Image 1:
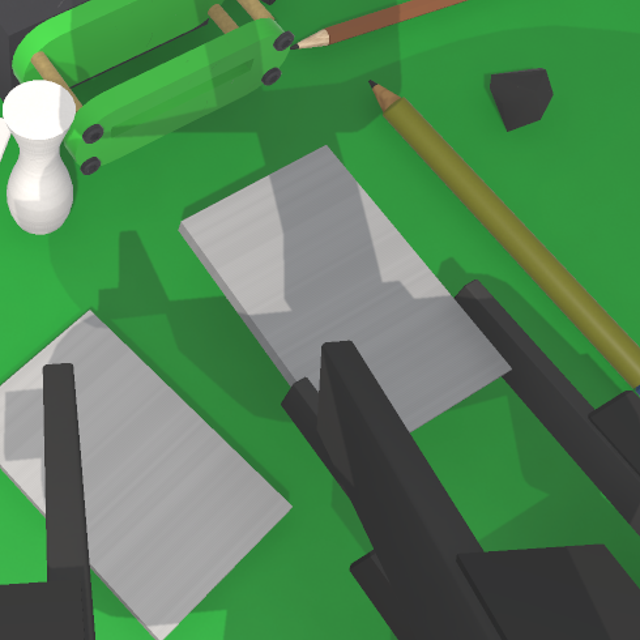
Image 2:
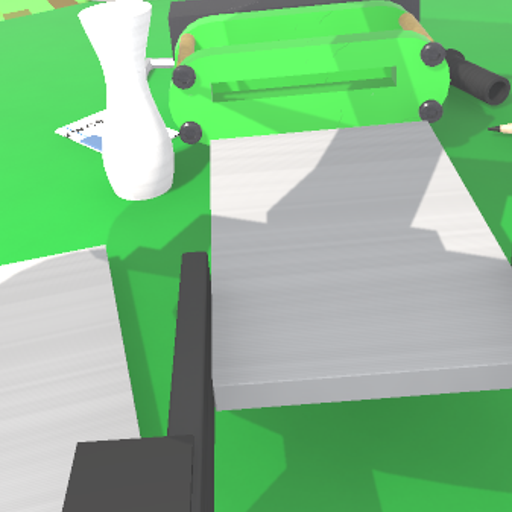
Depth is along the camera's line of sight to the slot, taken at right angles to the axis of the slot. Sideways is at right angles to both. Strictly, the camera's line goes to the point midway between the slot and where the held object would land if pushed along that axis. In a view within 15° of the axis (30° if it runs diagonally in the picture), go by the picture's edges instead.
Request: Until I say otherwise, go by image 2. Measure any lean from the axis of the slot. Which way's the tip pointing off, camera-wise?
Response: Toward the camera.
